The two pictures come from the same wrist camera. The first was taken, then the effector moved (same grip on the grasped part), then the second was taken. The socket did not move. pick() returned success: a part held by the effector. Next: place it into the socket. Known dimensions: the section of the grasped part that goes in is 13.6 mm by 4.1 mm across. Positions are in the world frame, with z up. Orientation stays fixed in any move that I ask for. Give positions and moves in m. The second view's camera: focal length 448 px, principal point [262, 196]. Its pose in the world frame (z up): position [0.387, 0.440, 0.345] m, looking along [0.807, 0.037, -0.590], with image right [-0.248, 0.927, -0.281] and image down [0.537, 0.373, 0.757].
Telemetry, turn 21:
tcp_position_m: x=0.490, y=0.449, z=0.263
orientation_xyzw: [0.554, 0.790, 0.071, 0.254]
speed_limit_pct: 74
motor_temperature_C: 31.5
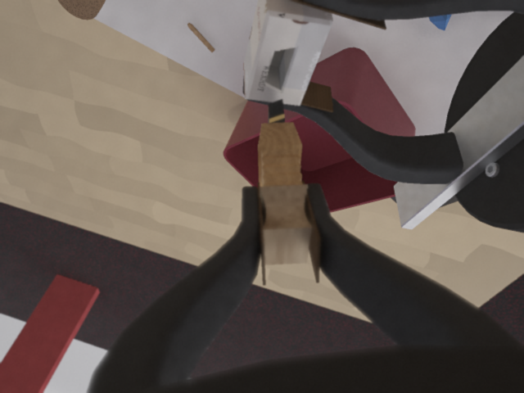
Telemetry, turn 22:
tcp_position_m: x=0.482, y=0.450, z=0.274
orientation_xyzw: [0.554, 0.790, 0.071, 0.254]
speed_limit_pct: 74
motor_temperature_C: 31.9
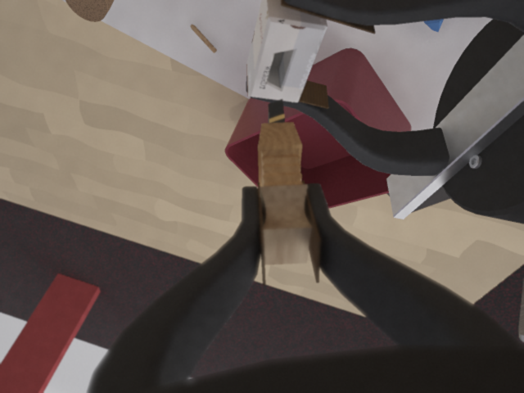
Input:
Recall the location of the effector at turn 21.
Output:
x=0.490, y=0.449, z=0.263
